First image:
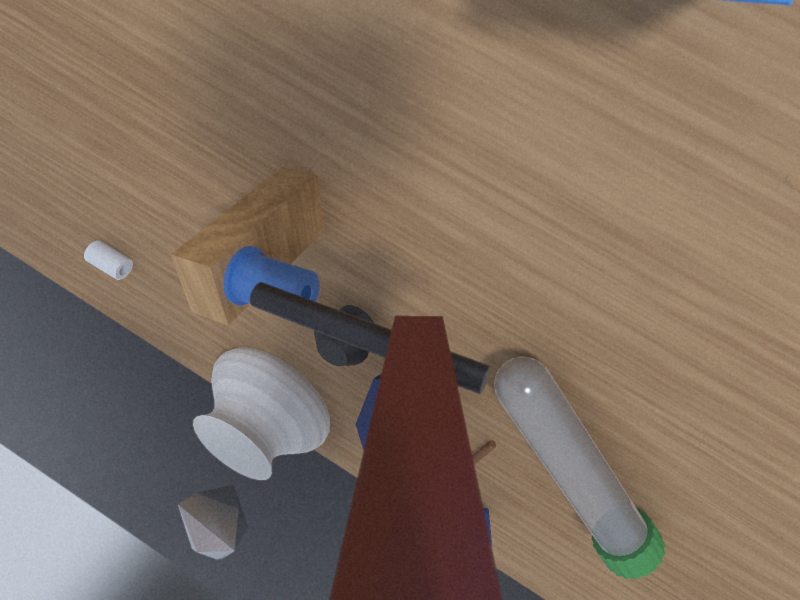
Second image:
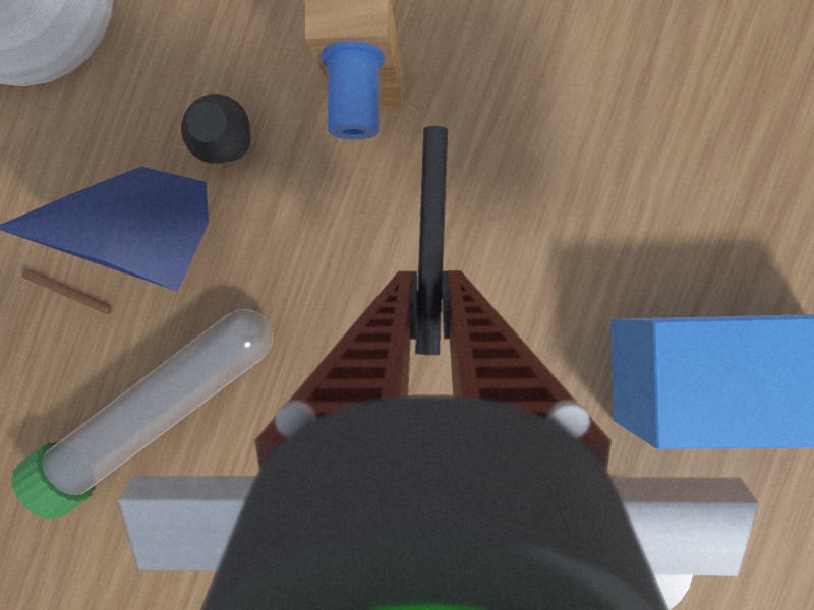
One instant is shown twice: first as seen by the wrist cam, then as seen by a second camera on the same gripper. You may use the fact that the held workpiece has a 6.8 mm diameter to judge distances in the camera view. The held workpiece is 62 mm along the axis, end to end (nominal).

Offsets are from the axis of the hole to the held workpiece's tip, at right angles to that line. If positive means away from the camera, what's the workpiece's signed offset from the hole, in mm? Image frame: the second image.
-32 mm
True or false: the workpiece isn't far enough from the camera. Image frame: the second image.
True
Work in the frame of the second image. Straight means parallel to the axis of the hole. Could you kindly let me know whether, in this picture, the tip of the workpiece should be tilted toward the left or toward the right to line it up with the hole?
The tip should be tilted toward the left.
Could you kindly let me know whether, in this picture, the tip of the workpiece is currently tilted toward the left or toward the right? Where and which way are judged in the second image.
The tip is tilted toward the right.
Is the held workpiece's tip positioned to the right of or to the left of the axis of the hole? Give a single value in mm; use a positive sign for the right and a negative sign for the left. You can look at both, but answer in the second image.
25
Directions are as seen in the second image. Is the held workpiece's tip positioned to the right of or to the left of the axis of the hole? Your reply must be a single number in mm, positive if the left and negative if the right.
-25
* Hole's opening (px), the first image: (306, 295)
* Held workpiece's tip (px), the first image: (258, 294)
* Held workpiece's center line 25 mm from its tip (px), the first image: (341, 326)
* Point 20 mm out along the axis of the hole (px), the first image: (358, 312)
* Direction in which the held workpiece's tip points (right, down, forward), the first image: [-0.90, -0.31, 0.31]
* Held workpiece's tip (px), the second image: (435, 129)
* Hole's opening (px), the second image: (353, 132)
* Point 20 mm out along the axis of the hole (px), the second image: (354, 192)
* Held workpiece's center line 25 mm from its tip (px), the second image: (432, 219)
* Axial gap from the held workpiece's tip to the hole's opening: 9 mm
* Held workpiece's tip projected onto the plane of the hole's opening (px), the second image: (435, 96)
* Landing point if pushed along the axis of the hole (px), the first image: (229, 285)
